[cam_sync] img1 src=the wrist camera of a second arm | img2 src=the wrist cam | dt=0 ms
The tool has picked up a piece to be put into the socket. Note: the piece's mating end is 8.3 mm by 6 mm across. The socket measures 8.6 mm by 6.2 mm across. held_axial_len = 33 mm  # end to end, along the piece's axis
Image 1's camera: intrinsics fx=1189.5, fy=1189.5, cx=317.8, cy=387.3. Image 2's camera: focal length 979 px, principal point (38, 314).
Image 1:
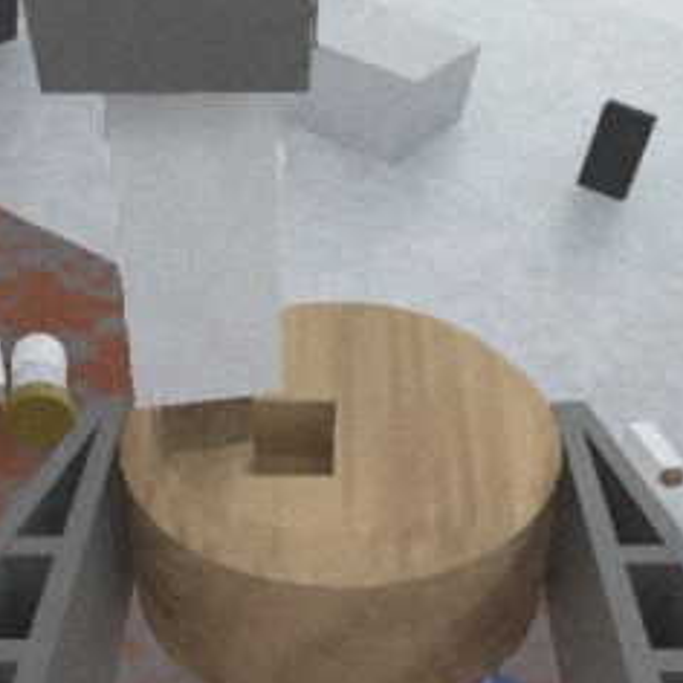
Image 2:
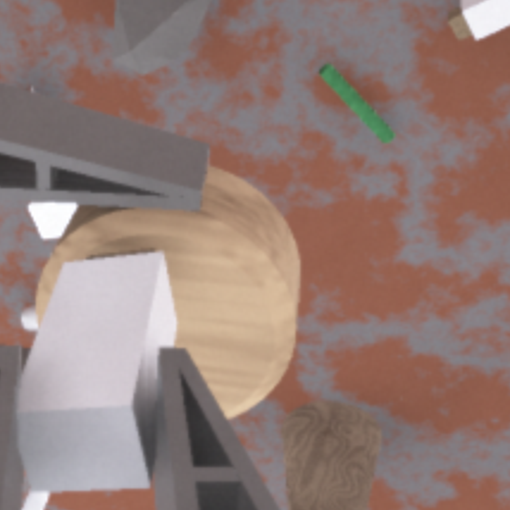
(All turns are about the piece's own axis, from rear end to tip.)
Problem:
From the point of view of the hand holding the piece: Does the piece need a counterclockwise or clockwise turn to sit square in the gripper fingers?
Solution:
Clockwise
